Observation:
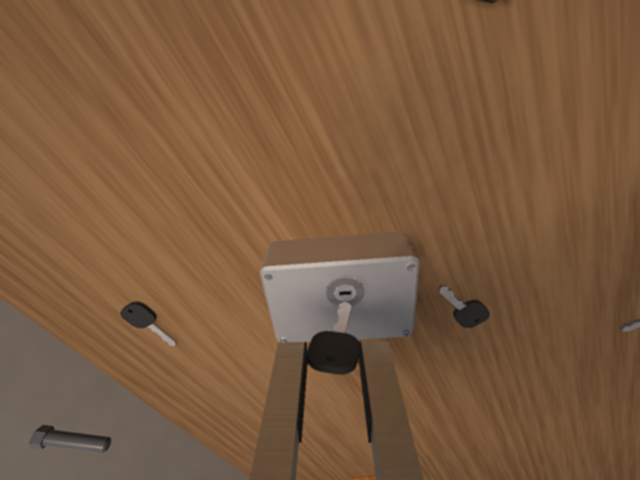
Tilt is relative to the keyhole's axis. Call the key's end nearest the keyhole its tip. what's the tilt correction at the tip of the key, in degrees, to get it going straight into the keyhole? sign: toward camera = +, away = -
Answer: +10°
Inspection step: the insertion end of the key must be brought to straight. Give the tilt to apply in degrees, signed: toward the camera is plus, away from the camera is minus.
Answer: 10°
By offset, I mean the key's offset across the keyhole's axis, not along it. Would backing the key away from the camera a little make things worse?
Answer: Yes
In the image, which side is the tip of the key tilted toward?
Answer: Right
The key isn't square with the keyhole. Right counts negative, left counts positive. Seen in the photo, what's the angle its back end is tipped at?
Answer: 11°
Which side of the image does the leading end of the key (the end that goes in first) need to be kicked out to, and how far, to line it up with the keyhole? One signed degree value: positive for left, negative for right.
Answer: 11°
